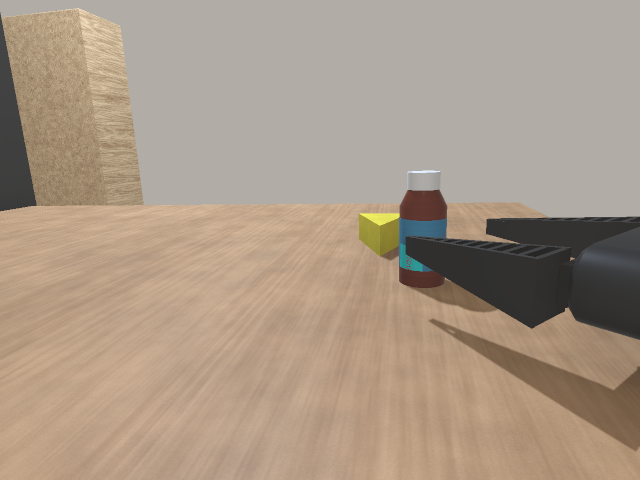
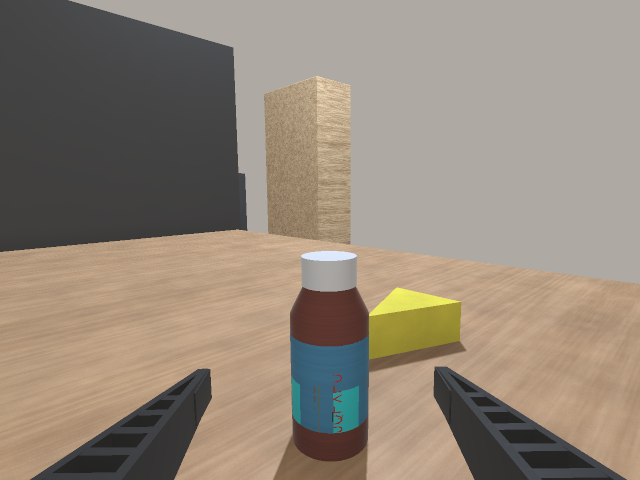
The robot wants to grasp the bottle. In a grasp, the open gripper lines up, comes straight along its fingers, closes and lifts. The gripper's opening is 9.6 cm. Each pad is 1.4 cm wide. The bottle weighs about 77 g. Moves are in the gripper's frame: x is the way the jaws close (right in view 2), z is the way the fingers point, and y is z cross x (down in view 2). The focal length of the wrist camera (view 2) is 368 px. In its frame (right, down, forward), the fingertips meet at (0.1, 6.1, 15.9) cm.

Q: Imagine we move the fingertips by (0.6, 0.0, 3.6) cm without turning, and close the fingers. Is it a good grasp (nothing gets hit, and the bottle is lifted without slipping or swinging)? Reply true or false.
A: true

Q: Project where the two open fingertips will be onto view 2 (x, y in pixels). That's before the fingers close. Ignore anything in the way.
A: (242, 346) and (424, 345)
